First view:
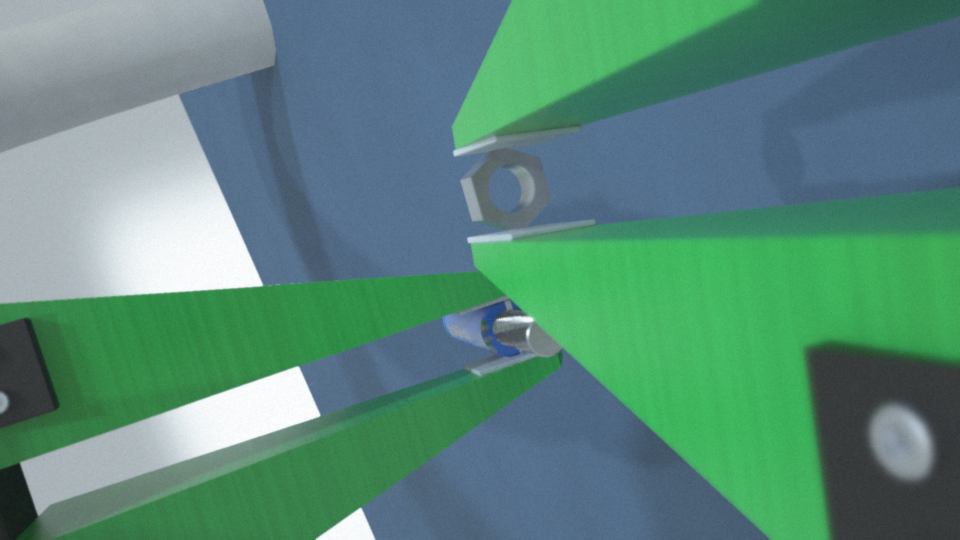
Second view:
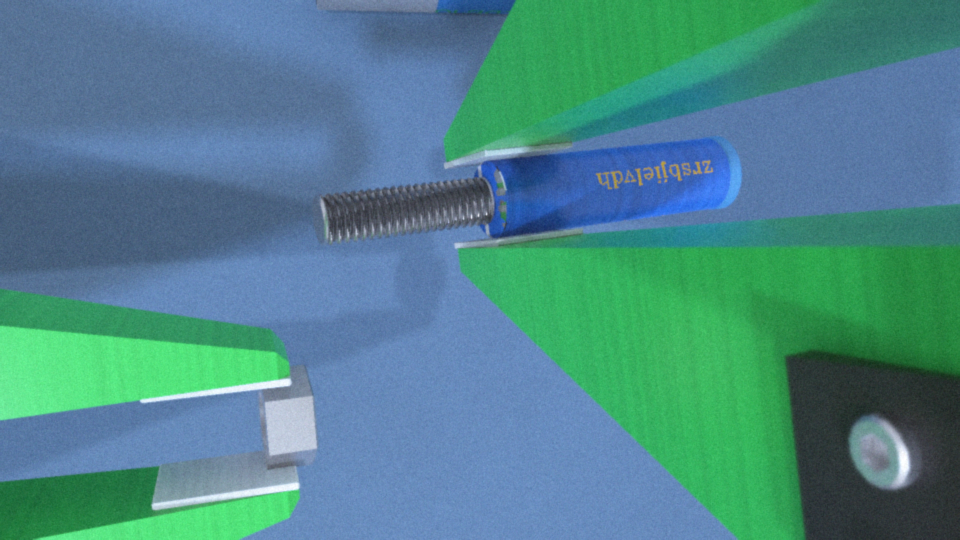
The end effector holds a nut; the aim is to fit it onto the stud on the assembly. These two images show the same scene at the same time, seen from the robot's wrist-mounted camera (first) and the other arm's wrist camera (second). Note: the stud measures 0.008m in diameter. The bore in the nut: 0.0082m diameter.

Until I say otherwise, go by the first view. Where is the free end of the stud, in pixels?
[547, 336]
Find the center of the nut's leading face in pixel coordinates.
[499, 190]
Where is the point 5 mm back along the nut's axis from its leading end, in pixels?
[508, 189]
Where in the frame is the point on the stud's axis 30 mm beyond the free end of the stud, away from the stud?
[605, 349]
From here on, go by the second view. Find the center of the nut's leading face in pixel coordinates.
[310, 414]
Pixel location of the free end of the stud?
[318, 220]
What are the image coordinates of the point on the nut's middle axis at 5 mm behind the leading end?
[275, 419]
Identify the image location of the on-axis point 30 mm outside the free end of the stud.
[102, 246]
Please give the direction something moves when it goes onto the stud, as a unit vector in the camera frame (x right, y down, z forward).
[0.91, -0.14, 0.38]
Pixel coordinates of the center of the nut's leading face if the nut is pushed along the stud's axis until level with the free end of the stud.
[347, 406]
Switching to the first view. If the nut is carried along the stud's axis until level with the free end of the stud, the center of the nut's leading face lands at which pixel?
[491, 193]
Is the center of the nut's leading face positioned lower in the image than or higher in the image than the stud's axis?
Higher
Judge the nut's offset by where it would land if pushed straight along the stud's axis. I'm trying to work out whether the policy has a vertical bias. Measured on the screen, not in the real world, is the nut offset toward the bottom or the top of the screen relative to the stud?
Top
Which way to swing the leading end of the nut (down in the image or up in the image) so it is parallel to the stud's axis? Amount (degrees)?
2.1° down
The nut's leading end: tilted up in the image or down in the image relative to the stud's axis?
Up
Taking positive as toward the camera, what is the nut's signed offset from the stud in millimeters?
+9.2 mm
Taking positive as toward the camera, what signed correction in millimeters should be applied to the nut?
-9.2 mm
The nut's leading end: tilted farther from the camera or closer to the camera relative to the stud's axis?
Closer
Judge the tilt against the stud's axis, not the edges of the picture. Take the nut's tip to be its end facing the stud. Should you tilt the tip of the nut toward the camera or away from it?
away
